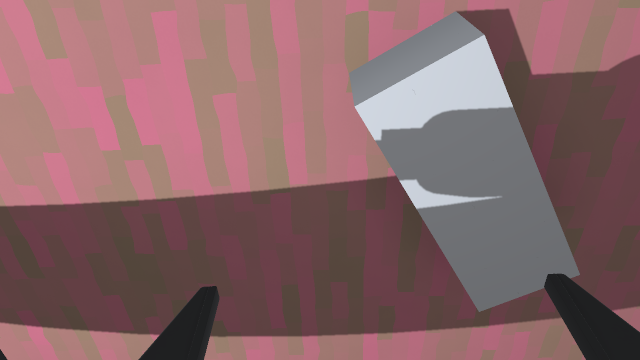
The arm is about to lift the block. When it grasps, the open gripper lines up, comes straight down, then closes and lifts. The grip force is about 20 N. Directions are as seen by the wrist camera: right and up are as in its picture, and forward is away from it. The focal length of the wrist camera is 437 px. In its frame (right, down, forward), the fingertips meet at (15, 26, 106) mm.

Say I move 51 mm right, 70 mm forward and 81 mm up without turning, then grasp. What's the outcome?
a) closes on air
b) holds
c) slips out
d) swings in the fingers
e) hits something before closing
c

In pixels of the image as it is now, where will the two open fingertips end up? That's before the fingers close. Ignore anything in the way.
(384, 47) and (582, 36)

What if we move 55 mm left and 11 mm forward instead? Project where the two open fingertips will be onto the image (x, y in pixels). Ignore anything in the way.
(22, 281) and (315, 270)

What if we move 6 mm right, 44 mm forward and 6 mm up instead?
(265, 241) and (495, 231)
